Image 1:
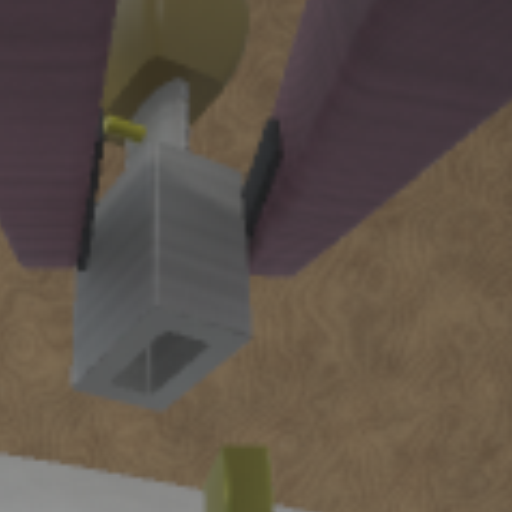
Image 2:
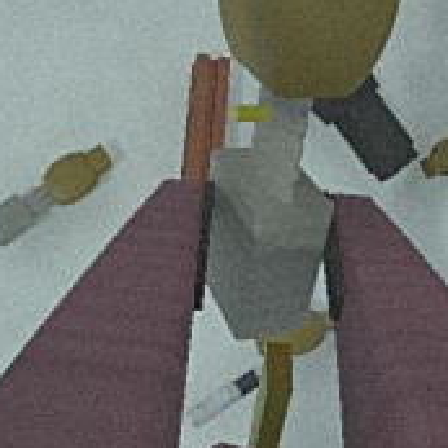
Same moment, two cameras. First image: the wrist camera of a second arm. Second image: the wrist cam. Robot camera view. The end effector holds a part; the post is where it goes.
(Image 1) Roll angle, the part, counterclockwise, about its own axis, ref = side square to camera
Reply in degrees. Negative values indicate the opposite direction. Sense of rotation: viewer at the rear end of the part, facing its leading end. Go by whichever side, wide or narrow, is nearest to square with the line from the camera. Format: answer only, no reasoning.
+30

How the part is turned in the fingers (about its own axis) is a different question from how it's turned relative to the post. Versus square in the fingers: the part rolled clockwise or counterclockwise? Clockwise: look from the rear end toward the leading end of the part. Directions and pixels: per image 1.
Counterclockwise

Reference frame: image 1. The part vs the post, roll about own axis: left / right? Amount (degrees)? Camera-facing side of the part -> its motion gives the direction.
22 degrees right

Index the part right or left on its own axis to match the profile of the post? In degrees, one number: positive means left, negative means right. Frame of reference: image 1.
+22

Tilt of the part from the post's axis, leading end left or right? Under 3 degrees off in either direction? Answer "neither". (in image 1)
neither

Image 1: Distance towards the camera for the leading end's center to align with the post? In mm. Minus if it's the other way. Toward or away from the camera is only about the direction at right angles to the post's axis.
+1.9

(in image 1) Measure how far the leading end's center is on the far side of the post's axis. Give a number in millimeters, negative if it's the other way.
+1.9

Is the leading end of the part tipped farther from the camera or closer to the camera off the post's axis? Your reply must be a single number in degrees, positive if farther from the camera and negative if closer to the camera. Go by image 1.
-3
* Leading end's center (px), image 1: [158, 364]
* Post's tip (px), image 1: [234, 468]
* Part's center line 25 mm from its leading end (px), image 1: [156, 190]
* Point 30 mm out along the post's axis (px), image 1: [217, 226]
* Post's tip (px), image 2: [279, 366]
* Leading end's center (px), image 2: [249, 297]
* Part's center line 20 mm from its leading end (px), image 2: [267, 195]
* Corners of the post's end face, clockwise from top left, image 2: [266, 341], [291, 343], [293, 392], [266, 391]
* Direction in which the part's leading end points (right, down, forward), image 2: [-0.11, 0.84, 0.53]
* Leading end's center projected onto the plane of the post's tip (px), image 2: [241, 350]
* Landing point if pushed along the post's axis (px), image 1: [163, 478]

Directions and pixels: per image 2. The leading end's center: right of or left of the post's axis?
Left

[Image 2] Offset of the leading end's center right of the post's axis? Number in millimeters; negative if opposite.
-7.2

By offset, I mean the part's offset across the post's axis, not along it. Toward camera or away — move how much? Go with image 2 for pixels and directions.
2.3 mm toward the camera.
